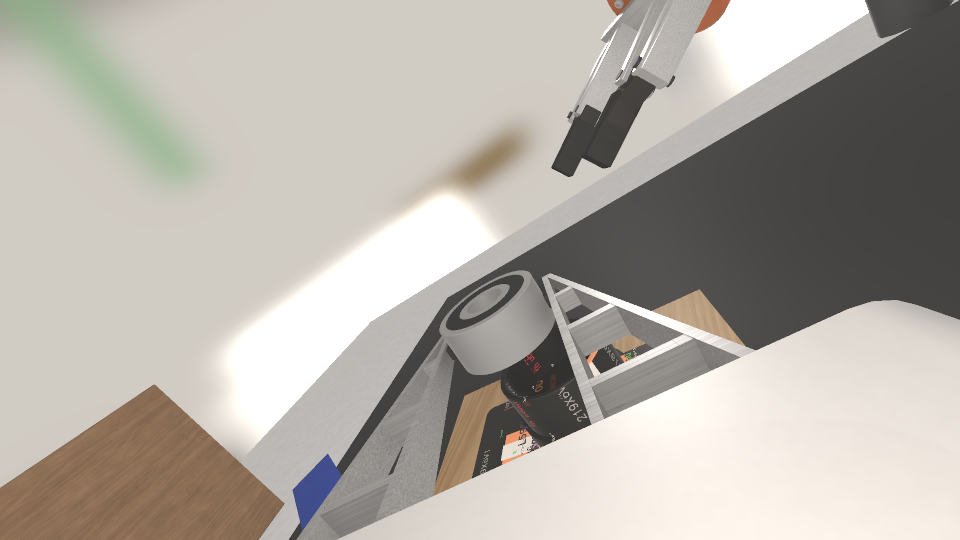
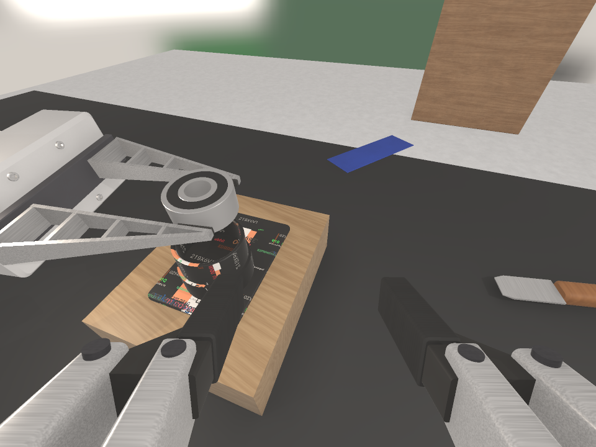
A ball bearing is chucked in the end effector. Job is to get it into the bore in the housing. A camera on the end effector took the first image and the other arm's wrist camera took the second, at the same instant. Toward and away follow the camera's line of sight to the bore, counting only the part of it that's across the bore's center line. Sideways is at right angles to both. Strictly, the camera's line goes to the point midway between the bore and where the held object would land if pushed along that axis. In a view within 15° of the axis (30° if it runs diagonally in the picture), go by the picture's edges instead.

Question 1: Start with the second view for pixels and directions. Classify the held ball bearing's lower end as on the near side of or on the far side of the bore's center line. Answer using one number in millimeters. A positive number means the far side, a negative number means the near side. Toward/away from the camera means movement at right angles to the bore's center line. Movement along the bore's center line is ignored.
7
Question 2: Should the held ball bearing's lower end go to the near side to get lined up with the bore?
Yes
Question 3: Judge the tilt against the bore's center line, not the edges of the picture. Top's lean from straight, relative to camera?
3° toward the camera.
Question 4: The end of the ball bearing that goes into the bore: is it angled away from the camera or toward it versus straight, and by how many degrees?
Away from the camera, 3°
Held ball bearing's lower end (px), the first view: [508, 337]
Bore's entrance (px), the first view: [547, 354]
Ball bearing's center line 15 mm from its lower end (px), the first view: [488, 307]
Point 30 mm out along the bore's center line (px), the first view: [505, 297]
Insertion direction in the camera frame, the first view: [0.58, 0.78, 0.21]
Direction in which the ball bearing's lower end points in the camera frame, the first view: [0.53, 0.82, 0.23]
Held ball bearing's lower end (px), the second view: [206, 211]
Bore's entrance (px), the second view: [208, 237]
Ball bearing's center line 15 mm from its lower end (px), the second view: [199, 193]
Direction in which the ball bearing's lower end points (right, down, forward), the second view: [0.02, 0.68, 0.73]
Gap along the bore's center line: 16 mm
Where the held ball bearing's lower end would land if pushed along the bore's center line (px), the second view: [212, 228]
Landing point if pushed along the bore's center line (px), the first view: [530, 366]
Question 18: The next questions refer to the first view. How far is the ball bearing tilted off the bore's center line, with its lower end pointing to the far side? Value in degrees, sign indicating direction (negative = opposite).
1
